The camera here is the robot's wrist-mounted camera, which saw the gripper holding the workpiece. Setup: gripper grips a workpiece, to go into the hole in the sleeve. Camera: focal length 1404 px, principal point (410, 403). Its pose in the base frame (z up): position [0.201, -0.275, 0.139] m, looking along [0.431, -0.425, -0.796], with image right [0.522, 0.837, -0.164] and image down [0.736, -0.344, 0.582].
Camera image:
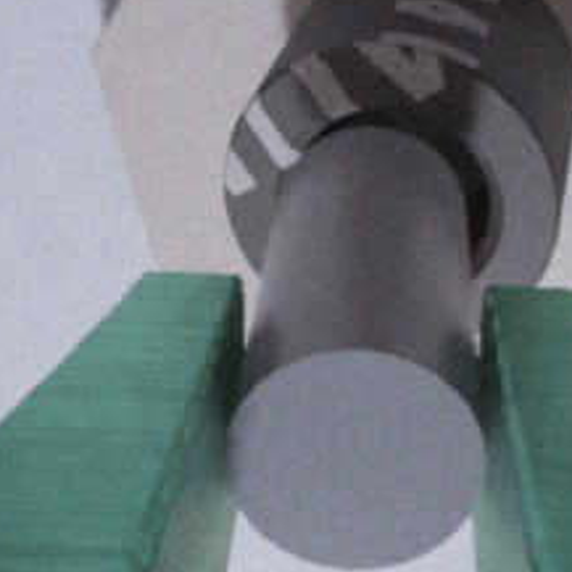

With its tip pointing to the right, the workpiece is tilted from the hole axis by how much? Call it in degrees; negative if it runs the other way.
-7
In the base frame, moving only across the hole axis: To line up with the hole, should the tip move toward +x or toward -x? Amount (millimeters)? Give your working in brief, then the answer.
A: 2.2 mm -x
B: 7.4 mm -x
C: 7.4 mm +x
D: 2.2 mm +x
Move to the right ≈ 1.1 mm, along [0.78, 0.63, 0.00]
Move further from the camera ≈ 2.2 mm, along [0.63, -0.78, 0.00]
x: 1.1 × 0.78 + 2.2 × 0.63 = 2.2 mm
Answer: D
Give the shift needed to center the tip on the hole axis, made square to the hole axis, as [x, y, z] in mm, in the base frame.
[2.3, -1.0, 0.0]
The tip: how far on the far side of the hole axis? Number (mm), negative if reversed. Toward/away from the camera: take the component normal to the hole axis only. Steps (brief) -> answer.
Tip at (371, 217), hole at (388, 208)
Gap along the axis ≈ 6.4 mm
Pushed straight in, it lands at (384, 183)
Its miss has a component of 21.9 px nearer to the camera
Scale that way ≈ 9.93 px/mm
Offset = 21.9 / 9.93 = 2.2 mm
Answer: -2.2
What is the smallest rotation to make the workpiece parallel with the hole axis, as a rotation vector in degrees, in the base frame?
[11, 0, 0]
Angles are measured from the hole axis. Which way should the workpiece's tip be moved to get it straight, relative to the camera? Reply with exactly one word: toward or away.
toward
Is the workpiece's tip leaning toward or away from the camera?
It's leaning away from the camera.
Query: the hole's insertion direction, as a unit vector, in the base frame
[0.00, 0.00, -1.00]
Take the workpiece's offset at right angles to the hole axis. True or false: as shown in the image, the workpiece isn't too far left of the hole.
False
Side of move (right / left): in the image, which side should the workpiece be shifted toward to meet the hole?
Right
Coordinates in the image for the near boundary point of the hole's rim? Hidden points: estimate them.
(422, 121)
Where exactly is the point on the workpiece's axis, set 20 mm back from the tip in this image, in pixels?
(364, 327)
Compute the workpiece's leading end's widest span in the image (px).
189
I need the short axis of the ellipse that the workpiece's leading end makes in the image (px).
174
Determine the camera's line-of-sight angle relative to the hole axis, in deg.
30
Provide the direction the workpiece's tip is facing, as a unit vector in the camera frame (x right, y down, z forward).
[0.00, -0.51, 0.86]
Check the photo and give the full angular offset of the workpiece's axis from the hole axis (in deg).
11
